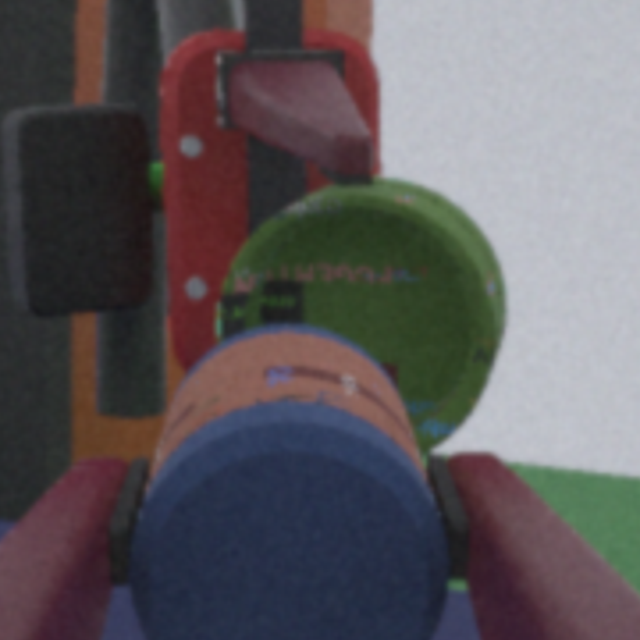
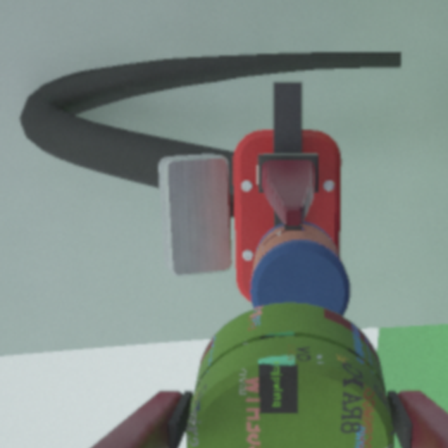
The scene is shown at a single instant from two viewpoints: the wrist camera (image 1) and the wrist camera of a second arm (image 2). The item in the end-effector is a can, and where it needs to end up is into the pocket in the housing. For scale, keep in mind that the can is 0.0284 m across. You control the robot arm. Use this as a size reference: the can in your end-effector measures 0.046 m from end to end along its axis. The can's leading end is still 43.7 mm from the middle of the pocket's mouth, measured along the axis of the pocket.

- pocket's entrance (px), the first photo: (353, 334)
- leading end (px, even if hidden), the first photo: (287, 439)
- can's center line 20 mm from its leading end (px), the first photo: (288, 491)
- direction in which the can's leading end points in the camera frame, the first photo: [0.00, -0.30, 0.95]
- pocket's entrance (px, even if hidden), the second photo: (290, 383)
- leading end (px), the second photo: (300, 293)
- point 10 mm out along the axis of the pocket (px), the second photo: (290, 359)
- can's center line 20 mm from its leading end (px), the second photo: (298, 277)
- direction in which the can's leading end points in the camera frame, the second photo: [0.02, 0.37, -0.93]
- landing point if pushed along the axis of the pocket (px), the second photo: (303, 383)
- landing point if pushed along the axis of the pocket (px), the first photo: (353, 354)

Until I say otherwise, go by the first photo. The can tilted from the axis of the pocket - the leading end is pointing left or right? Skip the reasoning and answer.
left

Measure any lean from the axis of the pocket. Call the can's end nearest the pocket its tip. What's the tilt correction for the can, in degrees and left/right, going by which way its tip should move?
13° right

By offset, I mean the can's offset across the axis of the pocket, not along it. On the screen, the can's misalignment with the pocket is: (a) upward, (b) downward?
(b) downward

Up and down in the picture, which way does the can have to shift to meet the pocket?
Up

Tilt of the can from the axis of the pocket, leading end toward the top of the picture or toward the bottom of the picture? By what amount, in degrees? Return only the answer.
1° down
